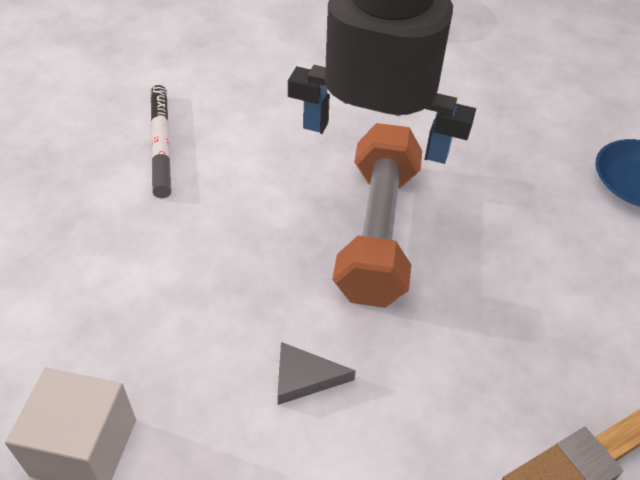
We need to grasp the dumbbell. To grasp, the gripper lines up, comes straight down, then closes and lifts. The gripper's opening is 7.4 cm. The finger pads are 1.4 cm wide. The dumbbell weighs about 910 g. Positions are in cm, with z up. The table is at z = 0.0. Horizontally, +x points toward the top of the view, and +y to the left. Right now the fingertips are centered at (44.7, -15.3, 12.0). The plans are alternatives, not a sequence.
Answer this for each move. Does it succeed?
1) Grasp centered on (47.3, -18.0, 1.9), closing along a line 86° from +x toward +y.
Yes
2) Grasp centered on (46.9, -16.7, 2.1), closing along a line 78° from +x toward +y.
Yes
